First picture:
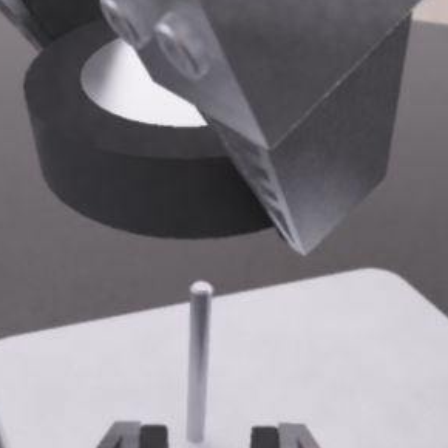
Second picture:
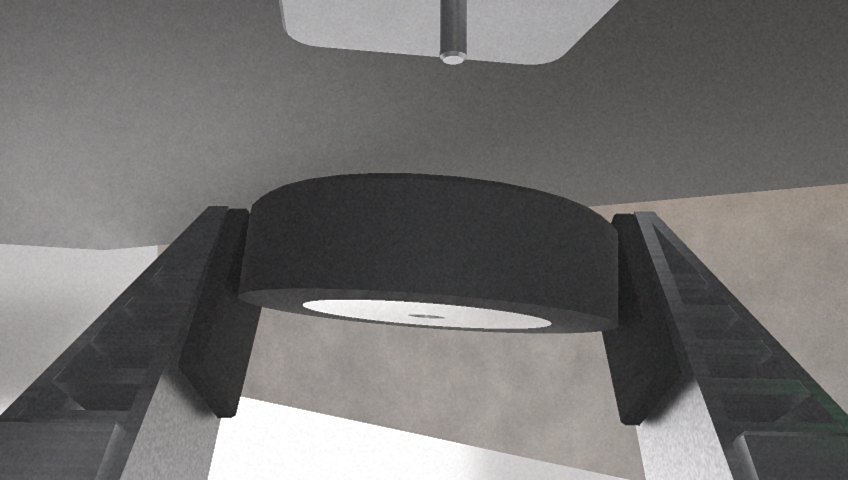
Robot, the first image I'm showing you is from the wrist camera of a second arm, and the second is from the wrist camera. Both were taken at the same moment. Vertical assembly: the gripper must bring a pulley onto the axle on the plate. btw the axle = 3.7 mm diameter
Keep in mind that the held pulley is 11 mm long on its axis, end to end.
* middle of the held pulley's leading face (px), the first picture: x=200, y=149
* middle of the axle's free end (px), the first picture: x=201, y=286
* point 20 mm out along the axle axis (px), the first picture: x=206, y=166
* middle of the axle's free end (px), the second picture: x=453, y=60
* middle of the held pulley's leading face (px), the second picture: x=432, y=231
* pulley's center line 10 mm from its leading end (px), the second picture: x=427, y=310
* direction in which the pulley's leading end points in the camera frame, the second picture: [0.08, -0.97, 0.22]
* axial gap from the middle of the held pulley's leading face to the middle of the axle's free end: 23.8 mm
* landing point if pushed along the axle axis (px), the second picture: x=434, y=50
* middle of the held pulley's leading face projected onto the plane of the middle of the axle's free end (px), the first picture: x=195, y=298
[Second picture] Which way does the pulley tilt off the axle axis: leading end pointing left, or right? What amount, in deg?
4° right
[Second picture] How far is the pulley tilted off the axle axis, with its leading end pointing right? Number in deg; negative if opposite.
4
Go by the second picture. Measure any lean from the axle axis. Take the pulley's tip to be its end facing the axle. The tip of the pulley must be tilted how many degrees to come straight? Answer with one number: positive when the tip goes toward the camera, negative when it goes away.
+7°
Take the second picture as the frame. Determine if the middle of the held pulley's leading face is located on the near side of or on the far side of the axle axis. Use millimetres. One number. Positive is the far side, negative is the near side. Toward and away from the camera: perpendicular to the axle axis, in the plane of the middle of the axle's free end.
-3.0
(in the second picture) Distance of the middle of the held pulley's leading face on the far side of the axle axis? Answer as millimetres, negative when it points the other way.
-3.0
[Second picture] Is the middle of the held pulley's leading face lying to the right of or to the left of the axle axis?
left
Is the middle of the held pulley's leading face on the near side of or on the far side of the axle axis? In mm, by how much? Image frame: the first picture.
3.8 mm to the near side
